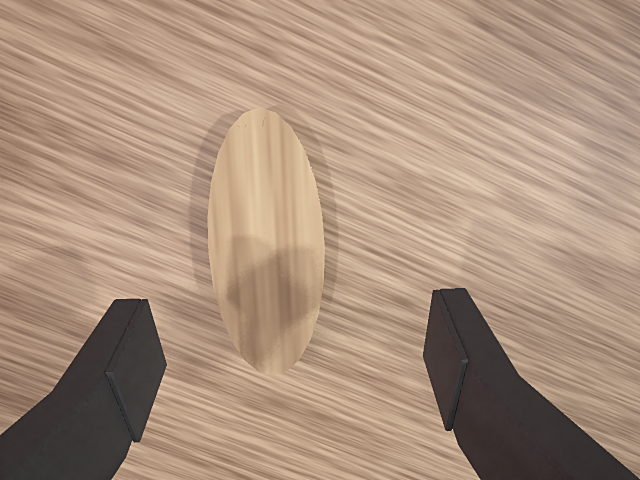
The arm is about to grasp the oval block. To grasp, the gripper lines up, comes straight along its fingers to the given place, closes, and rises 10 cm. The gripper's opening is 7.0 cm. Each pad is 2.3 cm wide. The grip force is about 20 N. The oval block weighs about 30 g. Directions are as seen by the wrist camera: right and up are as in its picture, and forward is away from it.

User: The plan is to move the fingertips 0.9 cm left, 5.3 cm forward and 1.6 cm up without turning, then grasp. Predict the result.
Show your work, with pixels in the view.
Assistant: Open fingertips: [187, 261] and [370, 255]
Their height above the table: 0.9 cm
Way in: clear.
The fingers overlap it by 1.0 cm from their tips.
Width at the pads: 4.2 cm
Once gripped, the pads press on it head-on.
Weight: about 30 g
Center of mass: [268, 245]
The pads can hold that.
Answer: It's held firmly, and lifts cleanly.

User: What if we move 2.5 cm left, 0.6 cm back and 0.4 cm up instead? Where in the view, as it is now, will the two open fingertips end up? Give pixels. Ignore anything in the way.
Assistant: [49, 321] and [333, 312]
